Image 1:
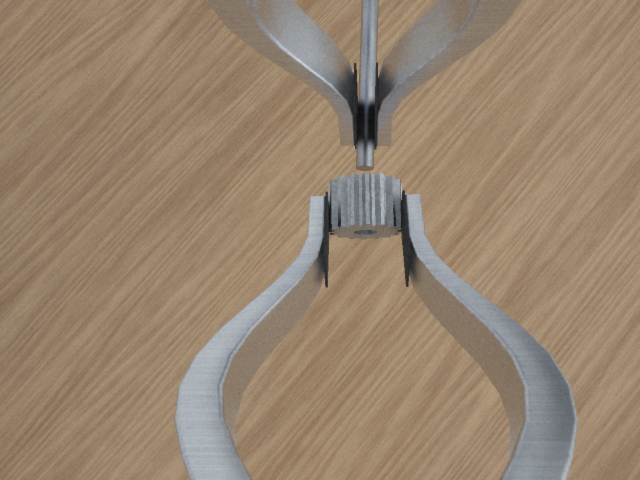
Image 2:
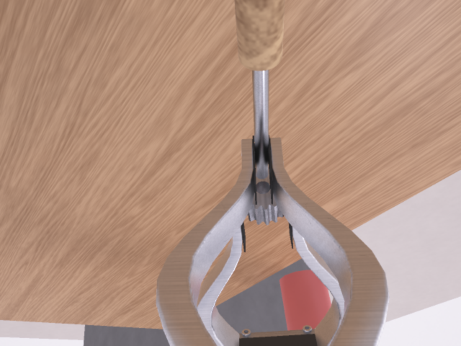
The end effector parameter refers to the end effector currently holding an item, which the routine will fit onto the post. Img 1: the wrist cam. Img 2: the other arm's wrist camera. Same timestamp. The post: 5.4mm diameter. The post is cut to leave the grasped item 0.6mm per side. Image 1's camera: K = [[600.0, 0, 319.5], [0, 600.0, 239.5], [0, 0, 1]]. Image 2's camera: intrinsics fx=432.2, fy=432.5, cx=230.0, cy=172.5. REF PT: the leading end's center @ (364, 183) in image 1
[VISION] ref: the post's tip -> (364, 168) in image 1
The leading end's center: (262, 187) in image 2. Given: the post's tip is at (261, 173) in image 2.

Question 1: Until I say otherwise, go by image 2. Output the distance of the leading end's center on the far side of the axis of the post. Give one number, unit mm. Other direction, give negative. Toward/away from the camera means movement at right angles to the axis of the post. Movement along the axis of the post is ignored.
-3.3
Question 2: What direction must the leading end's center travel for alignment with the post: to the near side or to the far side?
Far side
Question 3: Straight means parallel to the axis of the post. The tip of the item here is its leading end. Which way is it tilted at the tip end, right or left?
left
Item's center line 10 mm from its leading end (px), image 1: (365, 217)
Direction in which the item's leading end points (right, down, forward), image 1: [0.00, -0.98, 0.20]
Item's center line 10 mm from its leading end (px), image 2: (264, 199)
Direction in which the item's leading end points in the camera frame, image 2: [-0.12, -0.55, -0.83]
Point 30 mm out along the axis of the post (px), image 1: (361, 267)
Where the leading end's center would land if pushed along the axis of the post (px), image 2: (262, 180)
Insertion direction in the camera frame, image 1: [0.05, -0.98, 0.19]
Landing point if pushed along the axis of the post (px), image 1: (365, 164)
